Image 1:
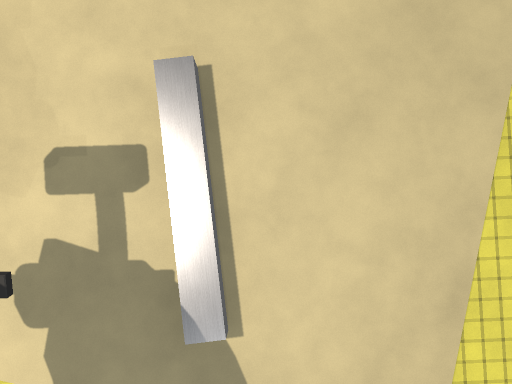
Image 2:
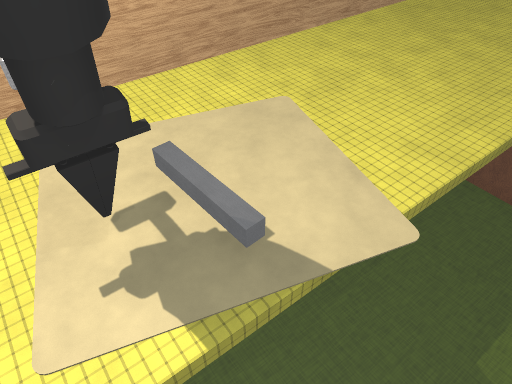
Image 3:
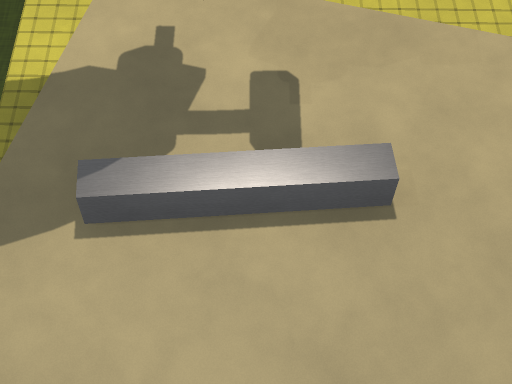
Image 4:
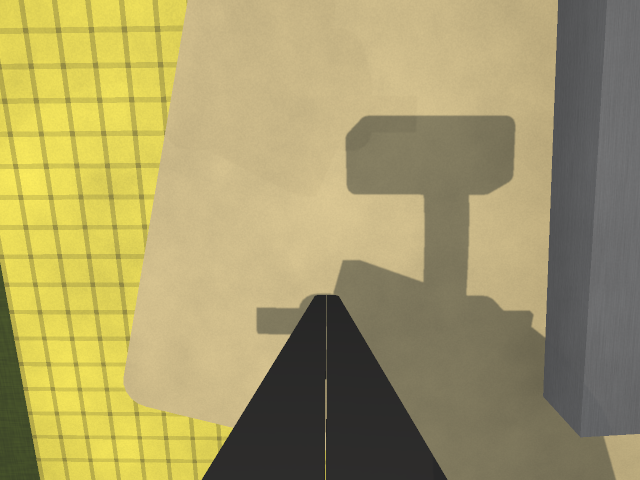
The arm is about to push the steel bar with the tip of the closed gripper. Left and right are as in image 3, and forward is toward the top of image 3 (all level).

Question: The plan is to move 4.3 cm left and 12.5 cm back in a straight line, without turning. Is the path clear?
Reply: Yes
